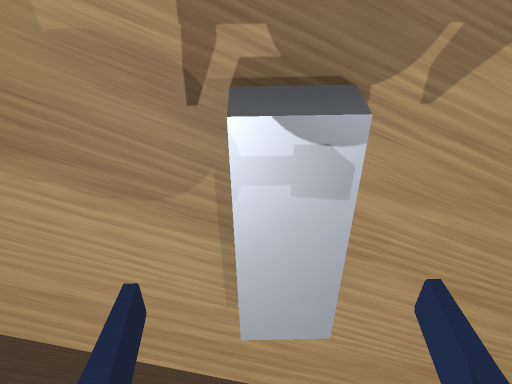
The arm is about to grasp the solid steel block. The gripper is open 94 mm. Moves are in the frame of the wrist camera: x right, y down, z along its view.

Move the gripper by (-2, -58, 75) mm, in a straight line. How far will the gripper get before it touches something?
About 86 mm

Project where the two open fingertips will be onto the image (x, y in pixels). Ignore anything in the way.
(180, 148) and (357, 147)

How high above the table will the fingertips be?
-10 mm

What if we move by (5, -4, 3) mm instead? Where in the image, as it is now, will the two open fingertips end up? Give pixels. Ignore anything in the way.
(159, 284) and (430, 280)
